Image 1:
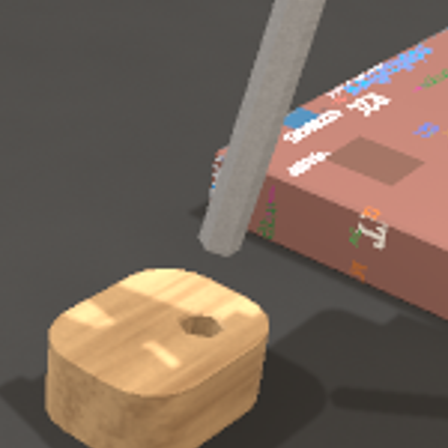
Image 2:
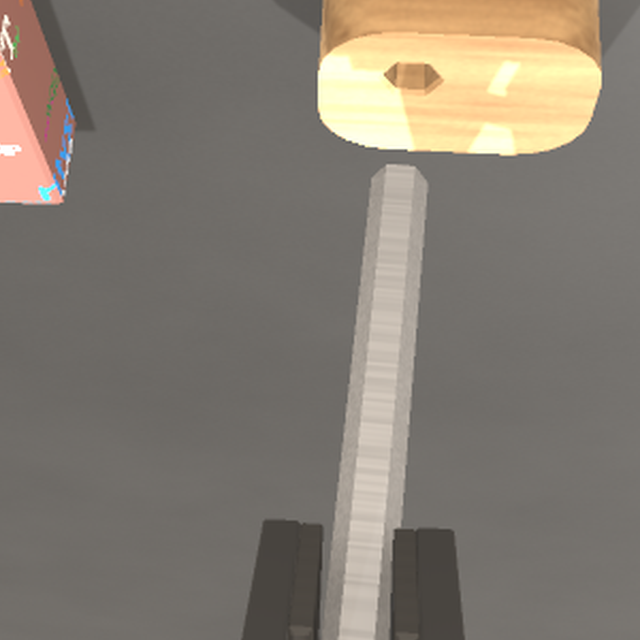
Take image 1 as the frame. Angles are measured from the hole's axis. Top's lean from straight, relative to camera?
3° toward the camera.
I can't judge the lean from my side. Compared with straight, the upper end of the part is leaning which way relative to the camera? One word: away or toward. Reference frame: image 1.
toward
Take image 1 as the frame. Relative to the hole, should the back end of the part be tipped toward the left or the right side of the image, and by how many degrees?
Toward the left side, 10 degrees
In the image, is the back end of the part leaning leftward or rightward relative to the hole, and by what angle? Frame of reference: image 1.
Rightward, 10°
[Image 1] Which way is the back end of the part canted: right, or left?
It's canted right.
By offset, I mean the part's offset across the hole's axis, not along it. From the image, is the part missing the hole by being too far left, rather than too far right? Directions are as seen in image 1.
No
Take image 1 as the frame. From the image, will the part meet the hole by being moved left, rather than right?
Yes
